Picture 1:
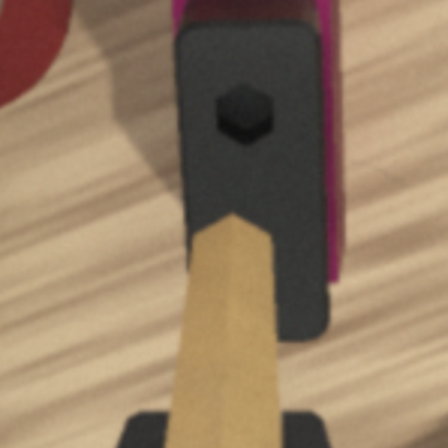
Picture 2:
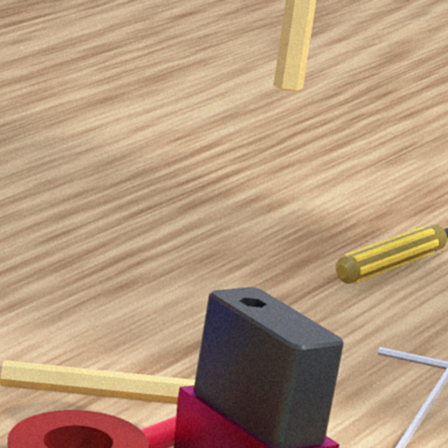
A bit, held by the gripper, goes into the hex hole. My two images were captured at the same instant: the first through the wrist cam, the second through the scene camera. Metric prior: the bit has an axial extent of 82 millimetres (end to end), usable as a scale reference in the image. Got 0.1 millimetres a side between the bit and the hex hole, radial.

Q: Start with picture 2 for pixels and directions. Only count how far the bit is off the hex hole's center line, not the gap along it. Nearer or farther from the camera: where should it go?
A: nearer

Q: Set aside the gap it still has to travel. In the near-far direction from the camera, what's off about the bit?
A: It's too far from the camera.

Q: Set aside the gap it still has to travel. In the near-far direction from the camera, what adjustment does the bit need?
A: Move it nearer the camera.

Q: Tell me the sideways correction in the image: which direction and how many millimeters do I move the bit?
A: Right, 0.7 mm

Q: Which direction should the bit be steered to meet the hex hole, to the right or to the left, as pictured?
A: It should be steered to the right.

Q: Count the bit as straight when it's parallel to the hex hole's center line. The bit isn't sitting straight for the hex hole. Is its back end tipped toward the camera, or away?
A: Away

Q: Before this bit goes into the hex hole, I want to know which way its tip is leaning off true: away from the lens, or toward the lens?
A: Toward the lens

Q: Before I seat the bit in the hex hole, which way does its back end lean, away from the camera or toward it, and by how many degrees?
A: Away from the camera, by 3 degrees.
